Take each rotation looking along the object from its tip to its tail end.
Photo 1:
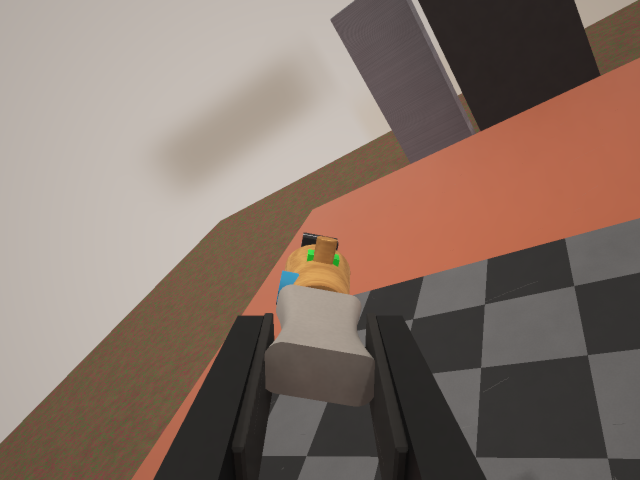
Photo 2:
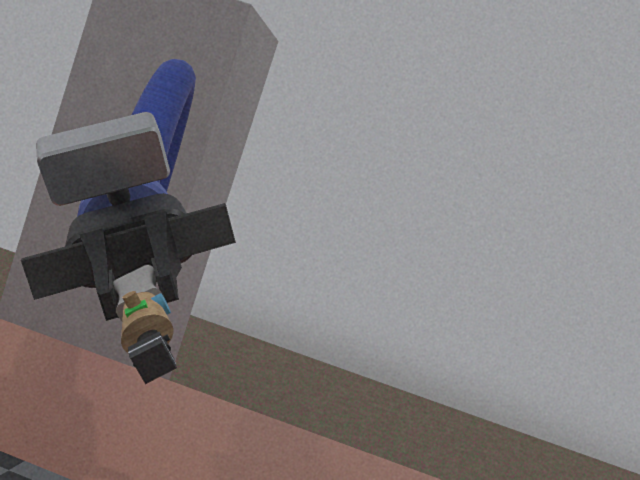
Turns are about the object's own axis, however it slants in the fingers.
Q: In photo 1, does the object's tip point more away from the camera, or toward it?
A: away
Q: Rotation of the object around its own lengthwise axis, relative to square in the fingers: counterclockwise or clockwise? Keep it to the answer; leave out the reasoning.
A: counterclockwise
